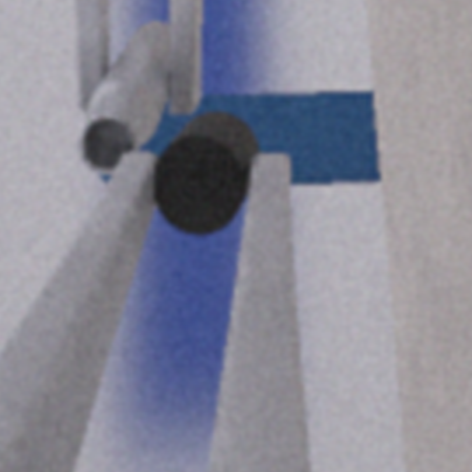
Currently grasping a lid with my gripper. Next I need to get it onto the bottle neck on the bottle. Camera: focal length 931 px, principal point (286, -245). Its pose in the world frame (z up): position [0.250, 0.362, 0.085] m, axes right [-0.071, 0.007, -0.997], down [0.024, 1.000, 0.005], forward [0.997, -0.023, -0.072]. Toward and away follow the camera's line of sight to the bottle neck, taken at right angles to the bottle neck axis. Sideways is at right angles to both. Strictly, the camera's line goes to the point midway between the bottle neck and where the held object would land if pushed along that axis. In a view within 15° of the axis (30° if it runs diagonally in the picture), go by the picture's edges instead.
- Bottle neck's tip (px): (107, 143)
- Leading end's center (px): (217, 155)
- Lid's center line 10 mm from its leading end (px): (205, 173)
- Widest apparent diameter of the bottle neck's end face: 62 px
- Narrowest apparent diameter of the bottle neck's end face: 61 px
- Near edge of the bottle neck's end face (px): (118, 114)
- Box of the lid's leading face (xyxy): [175, 110, 260, 201]
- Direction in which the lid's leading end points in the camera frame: [0.13, 0.12, 0.98]
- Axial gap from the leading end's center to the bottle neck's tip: 0.012 m
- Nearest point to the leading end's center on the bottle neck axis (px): (93, 169)
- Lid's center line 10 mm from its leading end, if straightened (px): (212, 179)
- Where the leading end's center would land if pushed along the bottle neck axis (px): (223, 131)

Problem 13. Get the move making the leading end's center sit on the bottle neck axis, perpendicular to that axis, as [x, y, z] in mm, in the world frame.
[2.0, 2.5, 22.9]

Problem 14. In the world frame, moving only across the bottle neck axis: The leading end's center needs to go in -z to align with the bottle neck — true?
No

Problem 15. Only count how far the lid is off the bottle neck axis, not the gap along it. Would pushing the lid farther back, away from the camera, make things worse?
No

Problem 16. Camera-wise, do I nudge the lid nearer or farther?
farther

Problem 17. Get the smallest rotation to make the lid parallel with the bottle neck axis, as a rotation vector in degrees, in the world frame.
[-1, -7, -6]

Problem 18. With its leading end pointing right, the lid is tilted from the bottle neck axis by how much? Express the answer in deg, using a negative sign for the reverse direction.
8

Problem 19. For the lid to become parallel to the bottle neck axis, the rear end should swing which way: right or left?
Right

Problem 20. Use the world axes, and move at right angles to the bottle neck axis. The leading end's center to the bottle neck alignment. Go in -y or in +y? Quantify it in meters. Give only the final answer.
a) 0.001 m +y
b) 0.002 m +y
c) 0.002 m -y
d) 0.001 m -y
b
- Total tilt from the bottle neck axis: 9 degrees
